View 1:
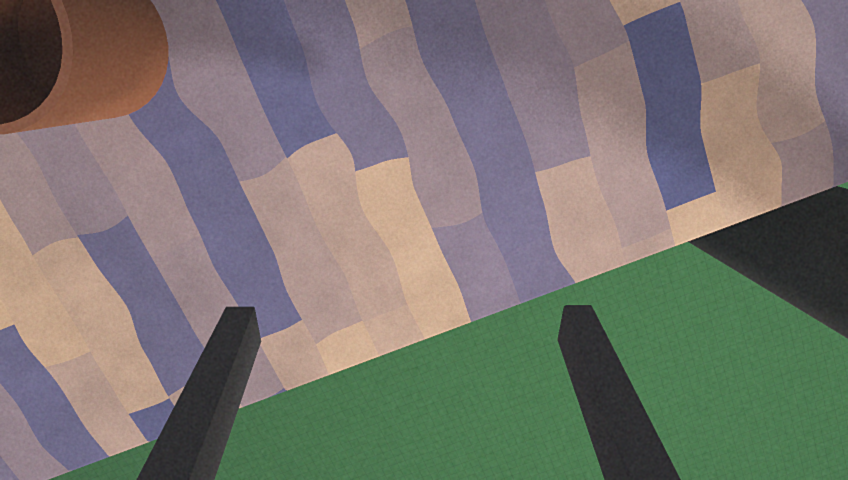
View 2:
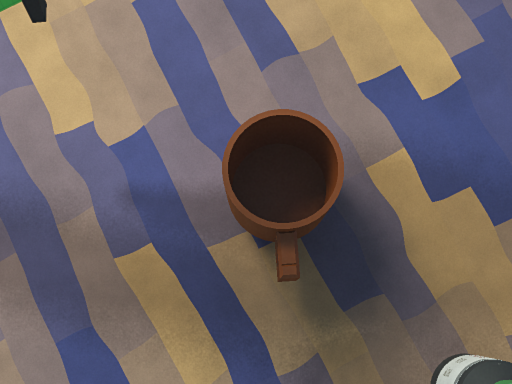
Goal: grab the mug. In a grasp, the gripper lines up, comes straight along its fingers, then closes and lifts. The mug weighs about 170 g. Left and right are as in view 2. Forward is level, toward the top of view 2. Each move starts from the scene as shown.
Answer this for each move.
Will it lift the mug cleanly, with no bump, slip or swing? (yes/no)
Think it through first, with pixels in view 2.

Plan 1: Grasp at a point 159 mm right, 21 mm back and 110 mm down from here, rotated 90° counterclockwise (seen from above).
Open fingertips: (276, 67) and (287, 179)
Their height above the table: 54 mm
Way in: clear.
The fingers overlap it by 26 mm from their tips.
Width at the pads: 4 mm
Once gripped, the pads press on it about 5° from head-on.
Weight: about 170 g
Center of mass: (281, 191)
The pads can hold that.
Answer: yes

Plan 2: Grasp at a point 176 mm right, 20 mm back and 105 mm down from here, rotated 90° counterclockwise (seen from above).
Open fingertips: (302, 63) and (315, 176)
Their height above the table: 59 mm
Way in: clear.
The fingers overlap it by 21 mm from their tips.
Width at the pads: 10 mm
Once gripped, the pads press on it head-on.
Weight: about 170 g
Center of mass: (281, 191)
The pads can hold that.
Answer: yes

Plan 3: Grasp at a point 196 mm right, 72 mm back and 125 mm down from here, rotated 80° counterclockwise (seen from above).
Open fingertips: (337, 264) and (343, 152)
Their height above the table: 38 mm
Way in: a finger hits the mug at (324, 126).
Answer: no

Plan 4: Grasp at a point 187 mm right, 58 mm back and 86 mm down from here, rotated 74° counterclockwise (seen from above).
Open fingertips: (320, 234) and (341, 115)
Their height above the table: 77 mm
Way in: clear.
The fingers overlap it by 3 mm from their tips.
They meet a corner or a slope.
That's too steep for friction to hold.
Answer: no

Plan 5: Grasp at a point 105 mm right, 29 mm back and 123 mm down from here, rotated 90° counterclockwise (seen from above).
Open fingertips: (191, 86) and (201, 195)
Their height above the table: 41 mm
Way in: clear.
Between the pads: nothing. They close 11 mm to the side of it.
Answer: no
